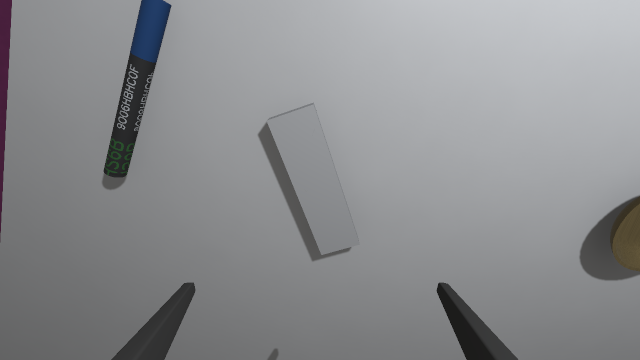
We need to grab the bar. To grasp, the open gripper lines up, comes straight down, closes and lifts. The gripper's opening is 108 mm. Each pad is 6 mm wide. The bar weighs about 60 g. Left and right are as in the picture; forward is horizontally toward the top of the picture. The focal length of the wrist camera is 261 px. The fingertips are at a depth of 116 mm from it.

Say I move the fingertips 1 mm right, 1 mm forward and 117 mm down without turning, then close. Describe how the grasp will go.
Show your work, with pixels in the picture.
Open fingertips: (255, 181) and (381, 182)
Their height above the table: 10 mm
Way in: clear.
The fingers overlap it by 3 mm from their tips.
Width at the pads: 41 mm
Once gripped, the pads press on it about 20° from head-on.
Weight: about 60 g
Center of mass: (317, 185), 5 mm horizontally from the middle of where it's gripped
The pads can hold that.
Answer: It's held firmly, and lifts cleanly.

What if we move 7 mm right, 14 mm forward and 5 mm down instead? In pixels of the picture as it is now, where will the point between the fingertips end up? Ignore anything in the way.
(332, 254)

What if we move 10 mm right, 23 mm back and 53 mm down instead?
(331, 251)
